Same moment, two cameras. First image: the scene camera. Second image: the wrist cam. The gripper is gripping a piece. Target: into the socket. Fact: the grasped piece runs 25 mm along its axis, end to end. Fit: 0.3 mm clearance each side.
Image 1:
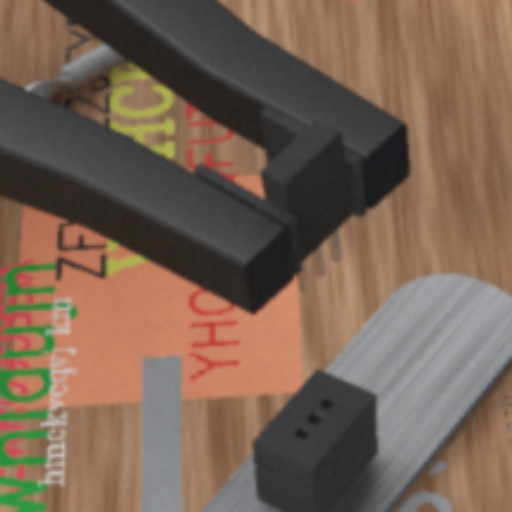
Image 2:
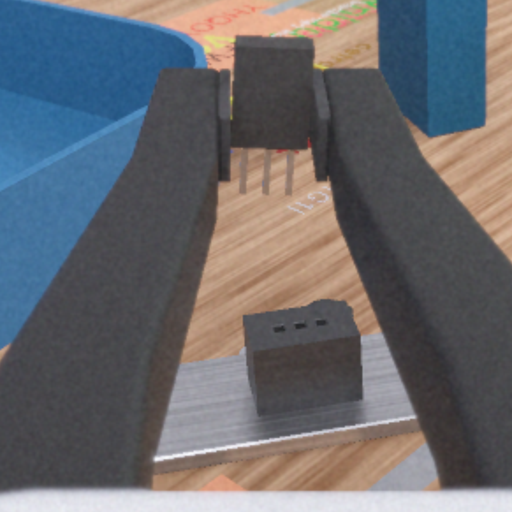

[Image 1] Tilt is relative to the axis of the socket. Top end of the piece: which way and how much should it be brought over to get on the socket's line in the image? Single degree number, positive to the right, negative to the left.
4°
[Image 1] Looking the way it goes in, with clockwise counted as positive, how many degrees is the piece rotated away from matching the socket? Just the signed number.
+8
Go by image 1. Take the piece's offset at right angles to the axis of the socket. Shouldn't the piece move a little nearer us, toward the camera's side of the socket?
Yes
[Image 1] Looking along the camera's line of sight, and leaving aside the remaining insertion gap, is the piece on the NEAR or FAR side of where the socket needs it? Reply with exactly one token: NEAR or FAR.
FAR
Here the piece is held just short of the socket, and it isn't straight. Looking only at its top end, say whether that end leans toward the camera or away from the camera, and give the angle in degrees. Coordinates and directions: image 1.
Toward the camera, 5°
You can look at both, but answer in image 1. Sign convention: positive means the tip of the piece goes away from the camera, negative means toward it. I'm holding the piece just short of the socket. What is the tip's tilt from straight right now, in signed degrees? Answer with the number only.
5
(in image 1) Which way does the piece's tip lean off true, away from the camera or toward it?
Away
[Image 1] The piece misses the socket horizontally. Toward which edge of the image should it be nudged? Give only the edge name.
left
